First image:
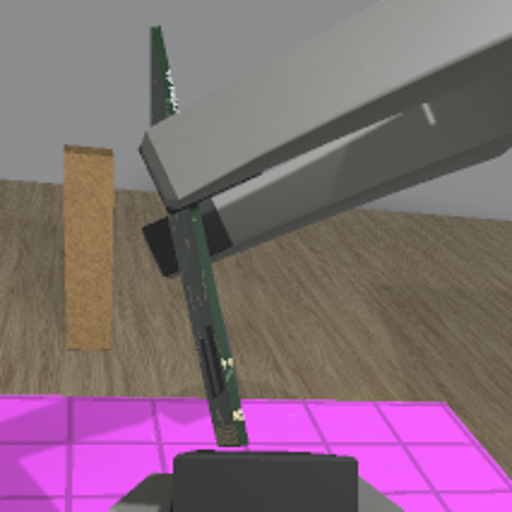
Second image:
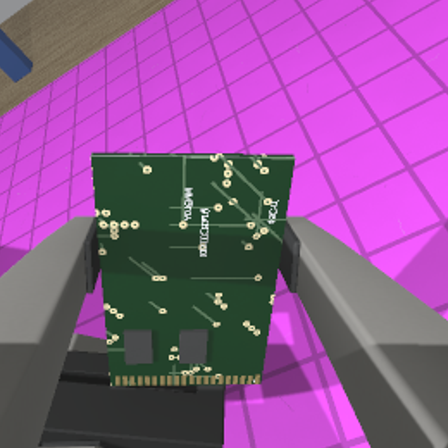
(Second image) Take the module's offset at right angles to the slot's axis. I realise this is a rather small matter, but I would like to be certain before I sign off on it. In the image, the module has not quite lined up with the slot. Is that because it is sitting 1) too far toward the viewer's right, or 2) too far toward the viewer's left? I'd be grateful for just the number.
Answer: 1

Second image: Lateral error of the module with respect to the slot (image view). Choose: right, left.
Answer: Right

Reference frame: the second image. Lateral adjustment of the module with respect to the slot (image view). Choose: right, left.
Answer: Left

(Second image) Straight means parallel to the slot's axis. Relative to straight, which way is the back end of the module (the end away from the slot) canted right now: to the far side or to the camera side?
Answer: Far side

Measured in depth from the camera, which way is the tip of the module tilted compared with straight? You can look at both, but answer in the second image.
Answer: Toward the camera

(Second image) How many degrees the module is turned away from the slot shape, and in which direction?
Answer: 6° counterclockwise

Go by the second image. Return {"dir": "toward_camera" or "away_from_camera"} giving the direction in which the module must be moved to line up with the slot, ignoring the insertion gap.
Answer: {"dir": "away_from_camera"}

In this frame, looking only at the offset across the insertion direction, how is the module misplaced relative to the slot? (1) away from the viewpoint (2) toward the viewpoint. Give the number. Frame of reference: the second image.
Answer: 2
